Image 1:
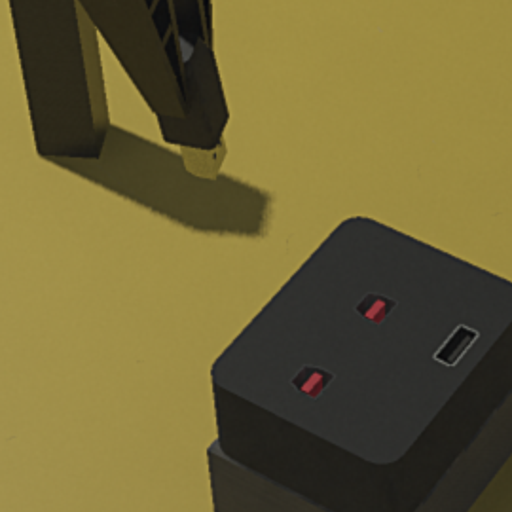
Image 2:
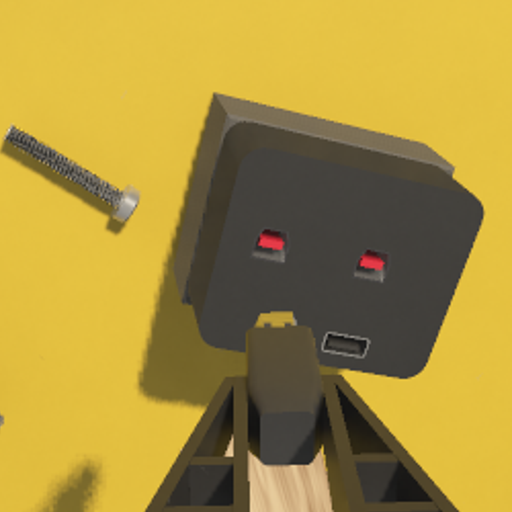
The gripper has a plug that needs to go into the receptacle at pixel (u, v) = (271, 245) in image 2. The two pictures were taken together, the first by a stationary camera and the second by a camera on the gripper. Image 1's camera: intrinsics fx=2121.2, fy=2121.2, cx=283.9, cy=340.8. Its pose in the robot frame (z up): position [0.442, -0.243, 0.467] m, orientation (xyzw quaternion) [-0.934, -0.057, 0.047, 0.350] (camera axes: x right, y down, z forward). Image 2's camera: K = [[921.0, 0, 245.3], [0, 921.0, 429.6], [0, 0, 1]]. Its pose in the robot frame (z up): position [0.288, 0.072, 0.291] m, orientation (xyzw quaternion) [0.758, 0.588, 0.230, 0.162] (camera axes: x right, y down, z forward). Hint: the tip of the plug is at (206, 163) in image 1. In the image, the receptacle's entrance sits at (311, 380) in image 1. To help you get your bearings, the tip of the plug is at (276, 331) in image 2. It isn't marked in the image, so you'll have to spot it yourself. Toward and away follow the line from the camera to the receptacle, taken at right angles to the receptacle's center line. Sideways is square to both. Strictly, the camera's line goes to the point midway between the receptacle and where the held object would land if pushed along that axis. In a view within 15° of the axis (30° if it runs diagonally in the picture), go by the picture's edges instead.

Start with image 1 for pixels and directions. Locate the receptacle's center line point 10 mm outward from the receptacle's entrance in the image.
(309, 354)
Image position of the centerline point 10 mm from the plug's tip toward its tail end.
(198, 134)
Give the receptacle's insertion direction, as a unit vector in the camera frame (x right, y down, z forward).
[0.05, 0.66, 0.75]
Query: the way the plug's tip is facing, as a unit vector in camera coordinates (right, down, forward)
[0.14, 0.55, 0.82]
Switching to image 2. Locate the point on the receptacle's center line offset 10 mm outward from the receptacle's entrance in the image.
(278, 258)
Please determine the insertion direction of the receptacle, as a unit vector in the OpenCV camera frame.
[-0.16, -0.52, 0.84]
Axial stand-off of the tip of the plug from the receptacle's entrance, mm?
85.3 mm
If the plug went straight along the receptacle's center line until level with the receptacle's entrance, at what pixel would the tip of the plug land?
(214, 189)
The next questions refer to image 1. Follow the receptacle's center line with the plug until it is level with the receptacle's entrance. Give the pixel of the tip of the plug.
(231, 410)
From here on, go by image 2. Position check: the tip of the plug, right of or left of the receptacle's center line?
left
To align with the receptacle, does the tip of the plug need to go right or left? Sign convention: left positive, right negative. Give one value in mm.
-7.1
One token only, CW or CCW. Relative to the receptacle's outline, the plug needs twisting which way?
CW
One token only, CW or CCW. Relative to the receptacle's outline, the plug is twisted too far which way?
CCW
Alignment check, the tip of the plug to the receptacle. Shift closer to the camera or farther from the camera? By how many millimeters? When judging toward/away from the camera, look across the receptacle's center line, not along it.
20.7 mm farther
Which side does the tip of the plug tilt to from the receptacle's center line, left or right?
right
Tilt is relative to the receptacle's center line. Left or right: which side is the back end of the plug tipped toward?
Left
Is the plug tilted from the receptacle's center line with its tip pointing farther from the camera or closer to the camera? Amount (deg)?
6° farther
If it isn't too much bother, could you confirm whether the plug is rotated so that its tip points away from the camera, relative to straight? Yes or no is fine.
Yes
